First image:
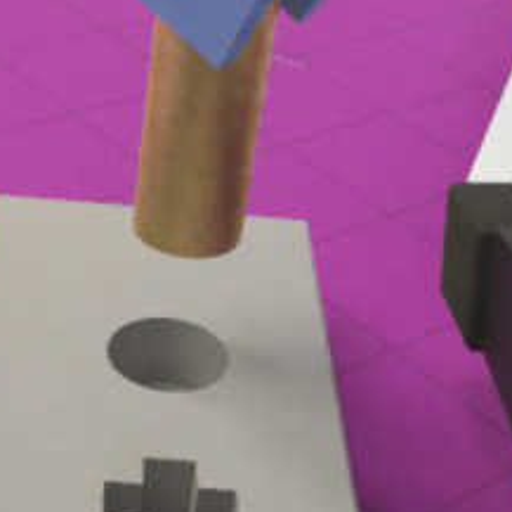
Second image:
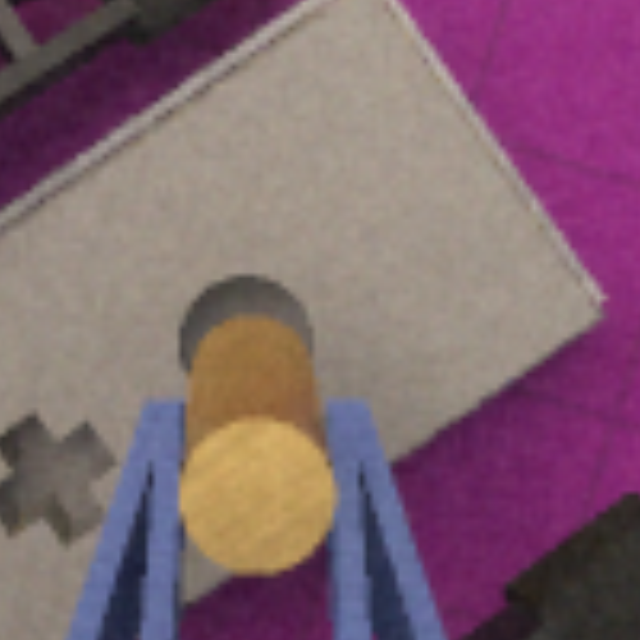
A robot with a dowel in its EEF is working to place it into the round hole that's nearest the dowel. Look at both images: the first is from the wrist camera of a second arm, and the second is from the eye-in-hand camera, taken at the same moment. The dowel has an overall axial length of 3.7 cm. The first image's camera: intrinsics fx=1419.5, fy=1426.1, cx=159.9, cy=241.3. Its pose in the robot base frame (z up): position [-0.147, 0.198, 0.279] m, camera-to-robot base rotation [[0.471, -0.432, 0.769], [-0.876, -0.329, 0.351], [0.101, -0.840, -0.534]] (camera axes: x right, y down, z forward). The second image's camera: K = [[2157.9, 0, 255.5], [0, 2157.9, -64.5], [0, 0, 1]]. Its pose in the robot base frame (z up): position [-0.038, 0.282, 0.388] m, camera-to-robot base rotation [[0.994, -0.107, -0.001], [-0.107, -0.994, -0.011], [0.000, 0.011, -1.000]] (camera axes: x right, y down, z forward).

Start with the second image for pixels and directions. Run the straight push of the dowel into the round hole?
Yes. It's lined up and straight, so push it straight in.
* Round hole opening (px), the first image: [168, 353]
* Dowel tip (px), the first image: [187, 228]
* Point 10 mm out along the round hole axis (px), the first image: [179, 269]
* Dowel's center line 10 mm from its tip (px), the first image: [200, 134]
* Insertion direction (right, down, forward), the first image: [-0.10, 0.84, 0.53]
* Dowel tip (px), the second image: [252, 377]
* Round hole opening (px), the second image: [246, 343]
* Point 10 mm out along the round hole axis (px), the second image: [245, 366]
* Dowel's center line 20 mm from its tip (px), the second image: [254, 435]
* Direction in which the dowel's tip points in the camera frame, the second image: [-0.01, -0.01, 1.00]
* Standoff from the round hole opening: 14 mm
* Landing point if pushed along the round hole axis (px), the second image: [252, 343]
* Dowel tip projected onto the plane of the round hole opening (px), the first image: [170, 350]
